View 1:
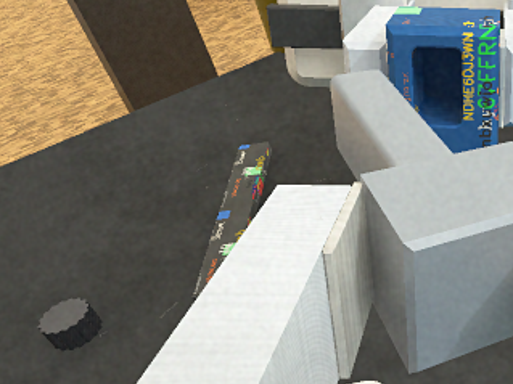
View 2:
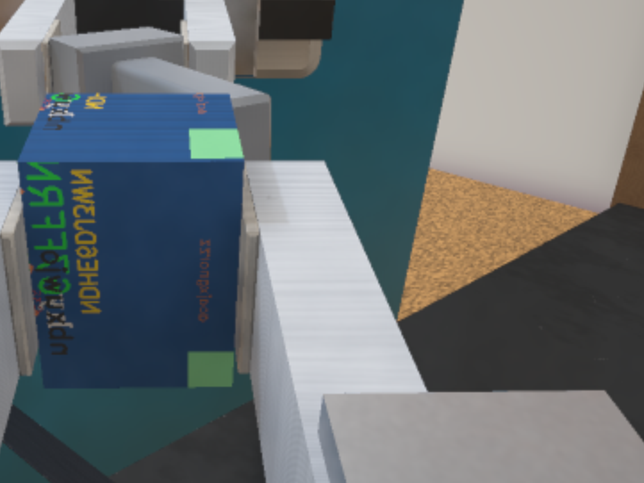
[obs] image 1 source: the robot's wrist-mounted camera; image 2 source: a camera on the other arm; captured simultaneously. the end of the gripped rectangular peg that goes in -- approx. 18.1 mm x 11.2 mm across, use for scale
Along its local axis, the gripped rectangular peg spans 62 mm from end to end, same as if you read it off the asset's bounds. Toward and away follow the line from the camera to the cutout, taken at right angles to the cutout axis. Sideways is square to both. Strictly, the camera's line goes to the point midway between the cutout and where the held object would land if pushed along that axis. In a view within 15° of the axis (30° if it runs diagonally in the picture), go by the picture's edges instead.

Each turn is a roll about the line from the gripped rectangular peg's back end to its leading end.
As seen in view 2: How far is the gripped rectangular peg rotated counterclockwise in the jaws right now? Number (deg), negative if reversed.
2
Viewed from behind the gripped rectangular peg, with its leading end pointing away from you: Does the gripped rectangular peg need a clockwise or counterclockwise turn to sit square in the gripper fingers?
counterclockwise
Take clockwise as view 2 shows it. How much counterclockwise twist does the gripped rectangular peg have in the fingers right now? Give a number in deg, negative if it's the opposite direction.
2
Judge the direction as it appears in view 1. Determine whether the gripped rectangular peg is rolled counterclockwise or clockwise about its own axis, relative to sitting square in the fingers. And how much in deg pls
clockwise, 2°
